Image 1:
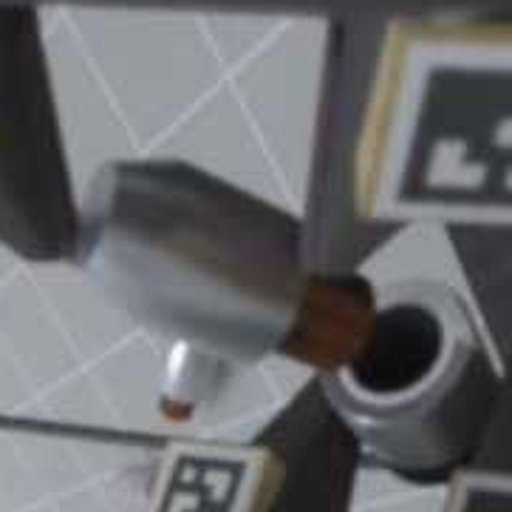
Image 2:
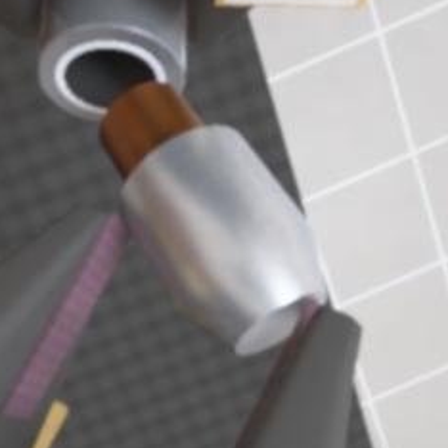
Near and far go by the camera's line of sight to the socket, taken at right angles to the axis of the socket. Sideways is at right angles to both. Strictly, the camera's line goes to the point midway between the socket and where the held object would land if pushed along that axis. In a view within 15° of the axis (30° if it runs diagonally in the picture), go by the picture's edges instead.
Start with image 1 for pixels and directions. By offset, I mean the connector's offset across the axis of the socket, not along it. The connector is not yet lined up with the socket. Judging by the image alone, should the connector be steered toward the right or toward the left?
Toward the right
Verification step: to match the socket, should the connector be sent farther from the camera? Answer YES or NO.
NO
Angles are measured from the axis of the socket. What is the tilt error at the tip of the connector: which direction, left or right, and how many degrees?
Right, 26°
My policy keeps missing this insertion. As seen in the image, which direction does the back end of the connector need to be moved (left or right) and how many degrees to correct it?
Right, 26 degrees
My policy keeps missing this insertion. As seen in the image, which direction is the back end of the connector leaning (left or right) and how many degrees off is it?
Left, 26 degrees
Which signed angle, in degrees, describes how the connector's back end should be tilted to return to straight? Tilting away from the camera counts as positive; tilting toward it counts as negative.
-15°
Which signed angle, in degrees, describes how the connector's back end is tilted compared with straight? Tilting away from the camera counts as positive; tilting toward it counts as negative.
+15°
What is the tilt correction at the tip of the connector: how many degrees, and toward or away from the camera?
15° away from the camera
